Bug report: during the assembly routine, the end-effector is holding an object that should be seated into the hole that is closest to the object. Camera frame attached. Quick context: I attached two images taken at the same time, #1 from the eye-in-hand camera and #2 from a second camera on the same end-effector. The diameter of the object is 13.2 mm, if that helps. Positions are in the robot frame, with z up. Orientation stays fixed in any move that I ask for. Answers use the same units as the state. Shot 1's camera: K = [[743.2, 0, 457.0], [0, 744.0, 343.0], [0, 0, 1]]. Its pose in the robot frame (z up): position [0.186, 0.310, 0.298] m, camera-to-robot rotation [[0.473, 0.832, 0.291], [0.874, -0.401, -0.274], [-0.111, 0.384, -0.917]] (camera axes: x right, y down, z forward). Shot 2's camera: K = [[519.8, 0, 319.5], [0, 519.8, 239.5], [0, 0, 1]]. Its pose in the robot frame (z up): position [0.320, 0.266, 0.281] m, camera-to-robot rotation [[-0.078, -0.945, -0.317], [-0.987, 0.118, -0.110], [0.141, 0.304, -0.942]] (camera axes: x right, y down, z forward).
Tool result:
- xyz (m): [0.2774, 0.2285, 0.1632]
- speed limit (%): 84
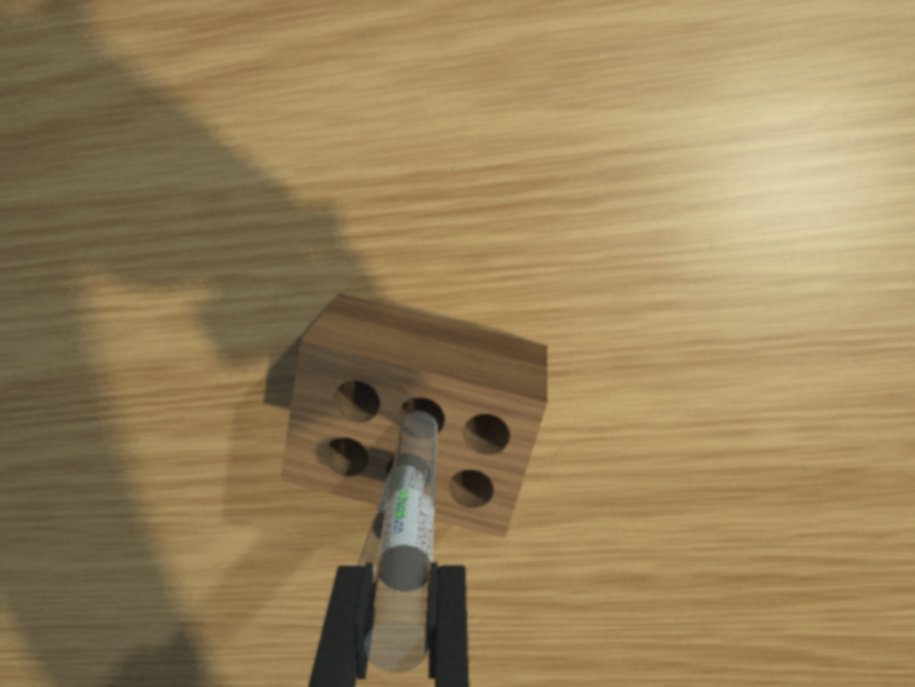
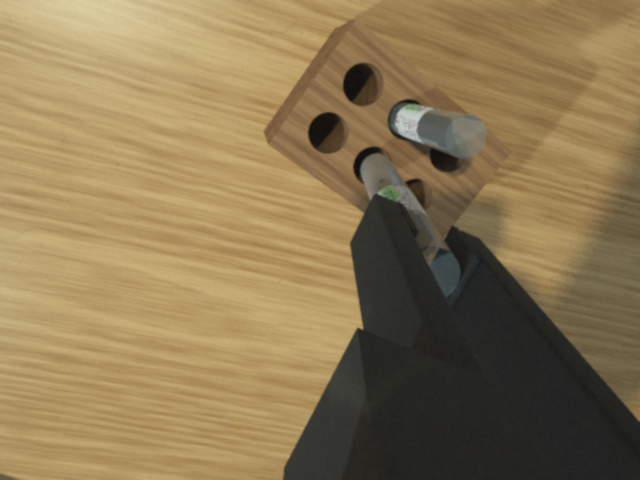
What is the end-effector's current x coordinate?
0.2774

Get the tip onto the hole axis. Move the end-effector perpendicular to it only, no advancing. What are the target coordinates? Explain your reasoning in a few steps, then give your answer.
Now at [0.2774, 0.2285, 0.1632]
Move by [-0.0001, -0.0001, 0.0000]
x: 0.2774 - 0.0001 = 0.2773
y: 0.2285 - 0.0001 = 0.2284
z: 0.1632 + 0.0000 = 0.1632
Answer: [0.2773, 0.2284, 0.1632]

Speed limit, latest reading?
84%
